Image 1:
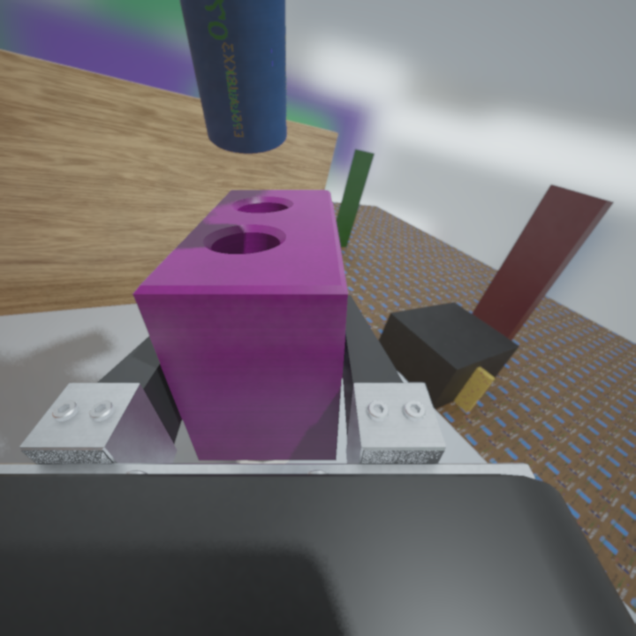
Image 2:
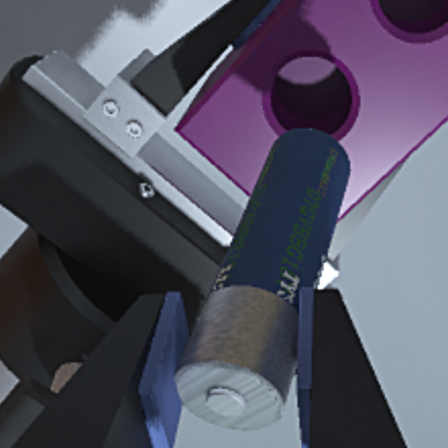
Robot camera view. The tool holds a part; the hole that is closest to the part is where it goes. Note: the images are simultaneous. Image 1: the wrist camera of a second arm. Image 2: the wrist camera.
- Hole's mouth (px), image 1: [245, 237]
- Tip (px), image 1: [248, 135]
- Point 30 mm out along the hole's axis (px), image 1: [229, 118]
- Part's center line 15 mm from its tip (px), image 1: [239, 54]
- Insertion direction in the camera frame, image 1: [0.00, 0.82, 0.57]
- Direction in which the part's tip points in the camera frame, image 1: [-0.07, 0.58, 0.81]
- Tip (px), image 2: [310, 163]
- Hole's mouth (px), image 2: [311, 101]
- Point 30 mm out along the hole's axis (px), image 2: [308, 136]
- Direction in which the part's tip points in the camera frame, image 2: [0.16, -0.73, 0.67]
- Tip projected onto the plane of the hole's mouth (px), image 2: [312, 129]
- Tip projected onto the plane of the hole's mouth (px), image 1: [259, 243]

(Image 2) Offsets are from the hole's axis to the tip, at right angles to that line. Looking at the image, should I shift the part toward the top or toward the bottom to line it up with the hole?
Shift it toward the top of the image.

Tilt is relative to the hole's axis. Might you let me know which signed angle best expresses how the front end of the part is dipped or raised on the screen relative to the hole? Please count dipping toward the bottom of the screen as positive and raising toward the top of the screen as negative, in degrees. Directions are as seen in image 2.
-16°

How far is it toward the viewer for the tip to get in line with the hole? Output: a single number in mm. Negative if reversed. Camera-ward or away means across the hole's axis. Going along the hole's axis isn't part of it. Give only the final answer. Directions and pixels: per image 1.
-5.8

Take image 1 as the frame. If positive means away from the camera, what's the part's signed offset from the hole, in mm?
-5.8 mm

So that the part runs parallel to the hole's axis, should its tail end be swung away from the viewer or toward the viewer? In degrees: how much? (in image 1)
20° away

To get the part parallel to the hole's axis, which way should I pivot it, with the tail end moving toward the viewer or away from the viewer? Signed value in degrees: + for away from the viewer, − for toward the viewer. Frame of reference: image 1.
20
